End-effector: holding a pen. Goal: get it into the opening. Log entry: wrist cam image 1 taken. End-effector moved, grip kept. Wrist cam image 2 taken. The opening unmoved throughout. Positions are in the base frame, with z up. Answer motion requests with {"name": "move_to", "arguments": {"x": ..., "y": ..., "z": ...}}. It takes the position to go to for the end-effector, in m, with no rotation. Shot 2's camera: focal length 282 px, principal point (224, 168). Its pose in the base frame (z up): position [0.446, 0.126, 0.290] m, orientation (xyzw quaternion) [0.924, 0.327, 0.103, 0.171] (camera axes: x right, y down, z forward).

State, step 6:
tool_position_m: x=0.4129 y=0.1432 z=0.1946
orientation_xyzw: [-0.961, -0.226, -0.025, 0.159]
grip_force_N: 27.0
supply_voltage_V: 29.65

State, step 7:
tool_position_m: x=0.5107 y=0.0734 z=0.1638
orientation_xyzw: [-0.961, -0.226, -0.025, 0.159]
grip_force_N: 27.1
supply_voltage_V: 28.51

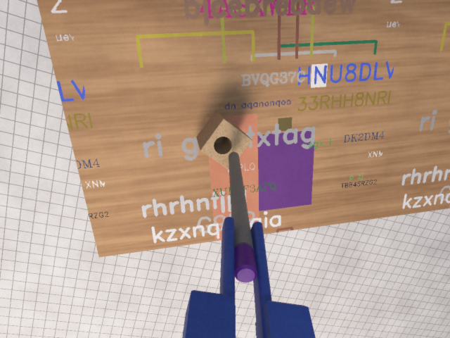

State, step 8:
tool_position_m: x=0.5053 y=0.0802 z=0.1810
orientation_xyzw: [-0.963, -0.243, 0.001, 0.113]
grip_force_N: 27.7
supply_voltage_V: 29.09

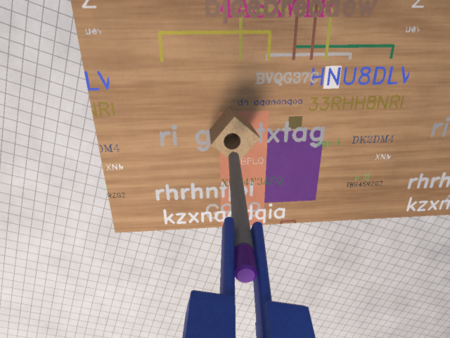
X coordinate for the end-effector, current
0.5053 m
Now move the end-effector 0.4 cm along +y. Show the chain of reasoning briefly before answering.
Now at x=0.5053 y=0.0802 z=0.1810
Move by x=0.0000 y=0.0040 z=0.0000
x: 0.5053 + 0.0000 = 0.5053
y: 0.0802 + 0.0040 = 0.0842
z: 0.1810 + 0.0000 = 0.1810
So: {"name": "move_to", "arguments": {"x": 0.5053, "y": 0.0842, "z": 0.1810}}
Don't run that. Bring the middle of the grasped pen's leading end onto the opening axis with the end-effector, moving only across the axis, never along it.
{"name": "move_to", "arguments": {"x": 0.5035, "y": 0.0836, "z": 0.1810}}
